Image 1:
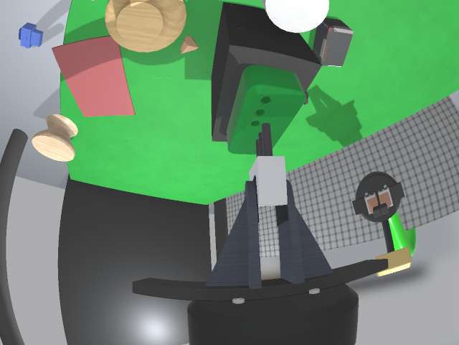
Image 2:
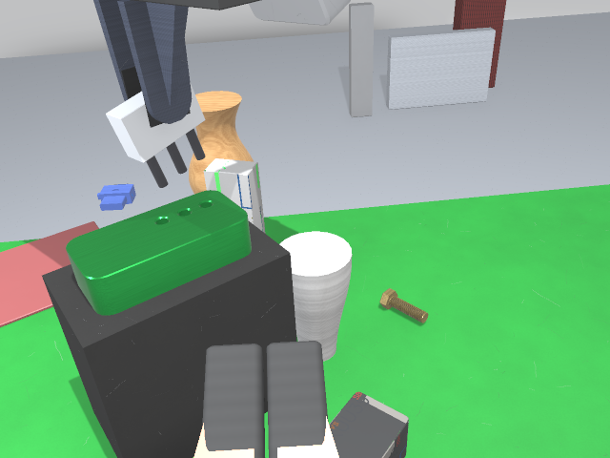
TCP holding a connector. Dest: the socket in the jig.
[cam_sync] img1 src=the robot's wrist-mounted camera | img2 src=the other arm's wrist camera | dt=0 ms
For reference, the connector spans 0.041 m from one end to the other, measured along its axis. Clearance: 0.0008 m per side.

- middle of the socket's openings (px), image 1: (260, 113)
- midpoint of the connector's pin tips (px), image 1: (262, 133)
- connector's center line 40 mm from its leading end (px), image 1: (265, 203)
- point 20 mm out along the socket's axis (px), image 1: (265, 138)
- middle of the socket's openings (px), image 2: (184, 212)
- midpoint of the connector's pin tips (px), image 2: (182, 170)
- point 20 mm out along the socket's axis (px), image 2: (177, 175)
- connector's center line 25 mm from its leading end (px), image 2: (162, 126)
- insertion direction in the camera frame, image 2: [0.05, 0.84, 0.54]
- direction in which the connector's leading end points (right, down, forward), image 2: [0.24, 0.74, 0.63]
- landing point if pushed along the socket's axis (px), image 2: (189, 206)
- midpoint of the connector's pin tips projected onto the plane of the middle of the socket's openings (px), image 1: (257, 108)
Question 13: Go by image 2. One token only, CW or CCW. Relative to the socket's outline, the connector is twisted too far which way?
CCW
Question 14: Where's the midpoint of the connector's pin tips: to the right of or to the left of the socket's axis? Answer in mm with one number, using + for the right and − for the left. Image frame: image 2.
3
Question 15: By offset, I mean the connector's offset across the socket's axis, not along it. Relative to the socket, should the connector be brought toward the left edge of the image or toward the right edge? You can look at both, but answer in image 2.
It should be brought toward the left edge.
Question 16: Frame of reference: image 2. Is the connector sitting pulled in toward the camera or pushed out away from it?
Pushed out away from the camera, 5 mm.
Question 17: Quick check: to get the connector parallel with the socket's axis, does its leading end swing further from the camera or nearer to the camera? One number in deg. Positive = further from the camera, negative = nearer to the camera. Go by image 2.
-4
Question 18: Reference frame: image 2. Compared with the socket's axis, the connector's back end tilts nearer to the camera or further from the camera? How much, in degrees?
nearer, 4 degrees
